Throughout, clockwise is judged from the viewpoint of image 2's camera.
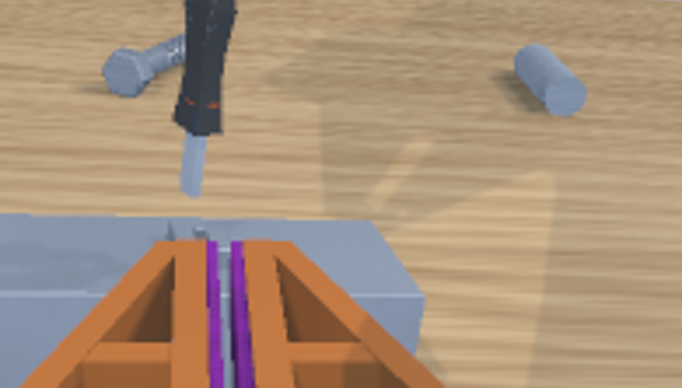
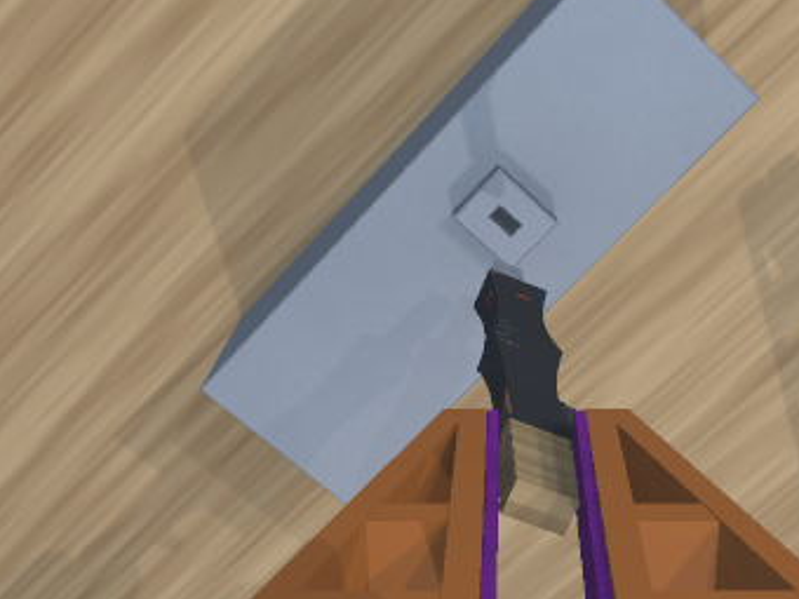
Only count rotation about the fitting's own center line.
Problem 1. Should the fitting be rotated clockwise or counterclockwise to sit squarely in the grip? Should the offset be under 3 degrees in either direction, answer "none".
Counterclockwise
